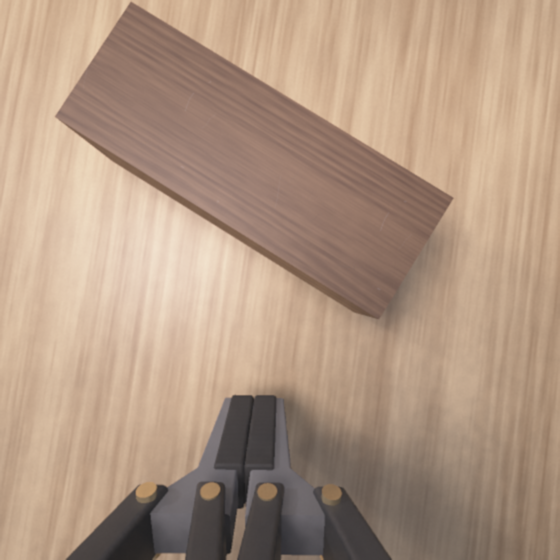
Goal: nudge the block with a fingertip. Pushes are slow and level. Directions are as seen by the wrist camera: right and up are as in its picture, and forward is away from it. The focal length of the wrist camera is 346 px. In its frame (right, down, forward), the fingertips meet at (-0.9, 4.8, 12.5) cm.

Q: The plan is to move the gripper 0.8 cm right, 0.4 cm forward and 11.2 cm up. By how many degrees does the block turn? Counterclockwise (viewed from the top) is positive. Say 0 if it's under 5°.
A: 41

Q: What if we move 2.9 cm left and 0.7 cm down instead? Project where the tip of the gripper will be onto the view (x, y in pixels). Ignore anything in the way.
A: (175, 432)

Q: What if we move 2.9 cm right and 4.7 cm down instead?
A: (335, 543)
